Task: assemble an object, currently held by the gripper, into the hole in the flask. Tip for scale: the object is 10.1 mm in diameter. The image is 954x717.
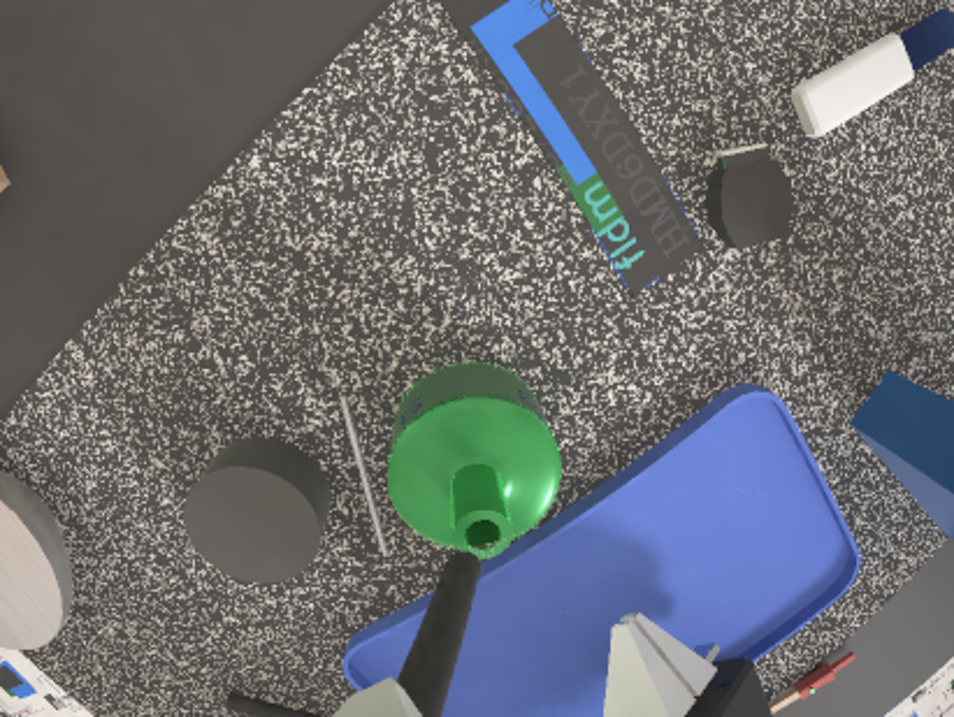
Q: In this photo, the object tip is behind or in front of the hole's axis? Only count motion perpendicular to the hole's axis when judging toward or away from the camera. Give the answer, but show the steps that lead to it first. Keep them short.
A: Leading end at x=463, y=566, hole at x=482, y=535
Gap along the axis ≈ 10.6 mm
Pushed straight in, it lands at x=461, y=546
Its miss has a component of 9.3 px away from the viewer
Scale that way ≈ 2.72 px/mm
Offset = 9.3 / 2.72 = 3.4 mm
So: behind
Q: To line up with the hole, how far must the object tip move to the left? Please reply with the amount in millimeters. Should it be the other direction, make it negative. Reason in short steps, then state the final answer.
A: Leading end at x=463, y=566, hole at x=482, y=535
Gap along the axis ≈ 10.6 mm
Pushed straight in, it lands at x=461, y=546
Its miss has a component of 22.0 px to the left
Scale that way ≈ 3.4 px/mm
Offset = 22.0 / 3.4 = 6.5 mm
So: -6.5
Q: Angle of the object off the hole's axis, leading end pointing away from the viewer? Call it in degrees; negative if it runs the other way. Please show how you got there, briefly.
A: Leading end at x=463, y=566
50 mm back along its center line: x=435, y=650
If it were straight, that would be at x=471, y=690
The difference has a component of 37.5 px toward the viewer
At about 3.08 px/mm, that's 37.5 / 3.08 = 12.2 mm
Its back end leans asin(12.2 / 50) = 14° that way, so its leading end points away from the viewer
So: 14
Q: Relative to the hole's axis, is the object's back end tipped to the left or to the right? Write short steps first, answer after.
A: Leading end at x=463, y=566
50 mm back along its center line: x=435, y=650
If it were straight, that would be at x=471, y=690
The difference has a component of 31.2 px to the left
At about 4.7 px/mm, that's 31.2 / 4.7 = 6.6 mm
Its back end leans asin(6.6 / 50) = 8° that way, so its leading end points to the right
So: left
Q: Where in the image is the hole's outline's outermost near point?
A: x=481, y=520
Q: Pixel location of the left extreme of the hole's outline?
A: x=464, y=537
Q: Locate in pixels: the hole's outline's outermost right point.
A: x=500, y=532
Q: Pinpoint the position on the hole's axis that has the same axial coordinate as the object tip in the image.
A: x=485, y=554
